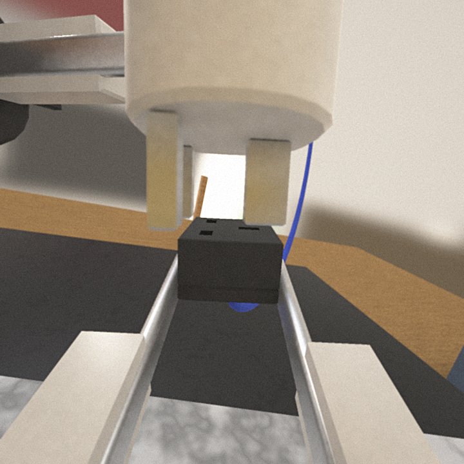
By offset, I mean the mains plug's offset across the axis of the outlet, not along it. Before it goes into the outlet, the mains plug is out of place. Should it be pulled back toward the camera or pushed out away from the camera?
Pushed out
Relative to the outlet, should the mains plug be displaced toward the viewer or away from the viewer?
Away from the viewer
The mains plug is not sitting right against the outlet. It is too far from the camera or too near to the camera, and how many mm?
Too near to the camera, by 55.1 mm.
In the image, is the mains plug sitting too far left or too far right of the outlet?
Left
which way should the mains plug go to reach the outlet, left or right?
right
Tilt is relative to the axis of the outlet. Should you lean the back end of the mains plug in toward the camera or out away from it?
toward
